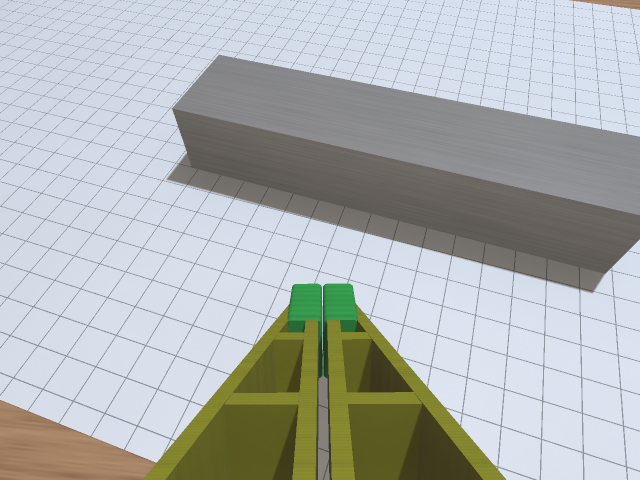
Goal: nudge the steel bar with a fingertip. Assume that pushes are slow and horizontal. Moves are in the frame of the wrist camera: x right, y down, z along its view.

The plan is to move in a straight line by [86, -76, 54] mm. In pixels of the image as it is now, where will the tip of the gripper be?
[531, 105]

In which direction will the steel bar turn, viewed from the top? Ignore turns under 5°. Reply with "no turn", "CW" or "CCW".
CCW

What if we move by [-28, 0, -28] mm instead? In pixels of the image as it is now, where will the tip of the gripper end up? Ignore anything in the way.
[195, 331]

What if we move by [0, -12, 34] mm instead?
[322, 262]
